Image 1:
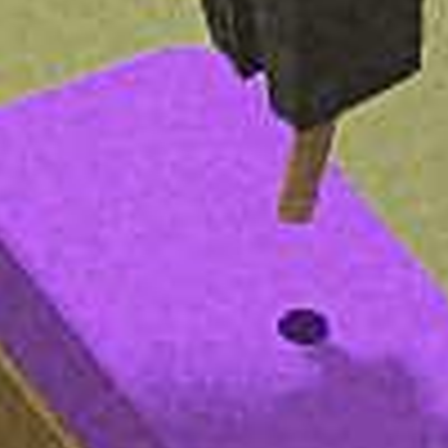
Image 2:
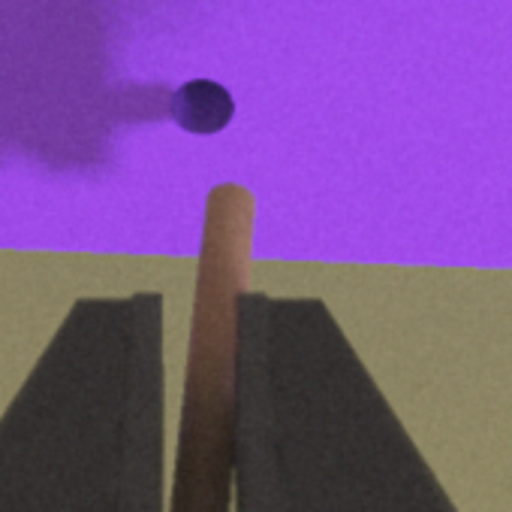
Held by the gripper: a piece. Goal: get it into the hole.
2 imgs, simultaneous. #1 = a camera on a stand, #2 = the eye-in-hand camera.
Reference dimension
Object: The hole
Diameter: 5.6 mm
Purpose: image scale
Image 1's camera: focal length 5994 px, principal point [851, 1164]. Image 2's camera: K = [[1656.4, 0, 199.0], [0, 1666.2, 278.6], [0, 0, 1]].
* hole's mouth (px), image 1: [304, 326]
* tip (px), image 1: [293, 215]
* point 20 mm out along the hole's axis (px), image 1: [309, 188]
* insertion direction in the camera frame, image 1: [-0.10, 0.62, 0.78]
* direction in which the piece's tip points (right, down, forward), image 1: [-0.25, 0.64, 0.72]
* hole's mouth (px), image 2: [202, 107]
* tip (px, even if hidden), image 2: [231, 197]
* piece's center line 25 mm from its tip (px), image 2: [206, 443]
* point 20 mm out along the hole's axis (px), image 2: [192, 240]
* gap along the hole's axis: 14 mm
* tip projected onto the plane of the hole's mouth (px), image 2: [235, 108]
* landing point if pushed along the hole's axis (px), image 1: [290, 310]
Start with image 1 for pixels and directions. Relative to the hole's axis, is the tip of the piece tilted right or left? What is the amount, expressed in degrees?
left, 9°
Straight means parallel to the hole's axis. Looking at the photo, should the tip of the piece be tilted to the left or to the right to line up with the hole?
To the right.
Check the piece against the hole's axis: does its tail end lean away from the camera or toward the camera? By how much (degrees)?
away, 3°
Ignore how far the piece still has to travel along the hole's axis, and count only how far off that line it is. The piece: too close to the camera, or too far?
Too far
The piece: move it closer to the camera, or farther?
Closer
